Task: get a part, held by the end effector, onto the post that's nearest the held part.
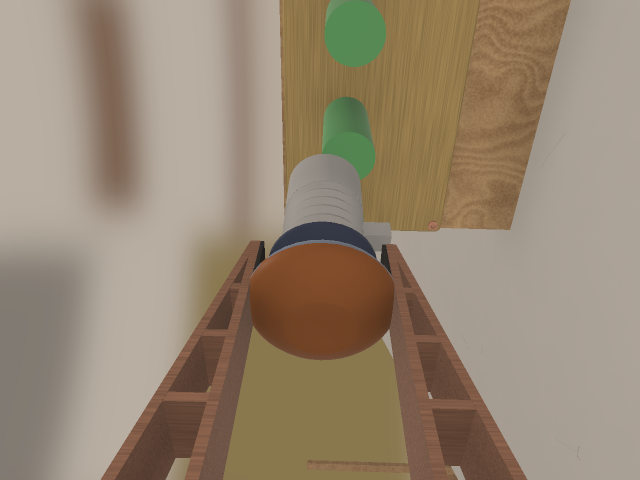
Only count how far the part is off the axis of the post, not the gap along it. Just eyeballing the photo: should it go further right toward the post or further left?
It should go further right.
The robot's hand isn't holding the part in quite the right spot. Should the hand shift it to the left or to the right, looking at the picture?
It should shift it to the right.
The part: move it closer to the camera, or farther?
Closer
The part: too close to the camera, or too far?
Too far
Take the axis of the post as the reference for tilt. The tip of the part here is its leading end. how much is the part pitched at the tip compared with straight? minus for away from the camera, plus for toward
+6°
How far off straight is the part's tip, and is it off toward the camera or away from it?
6°, toward the camera
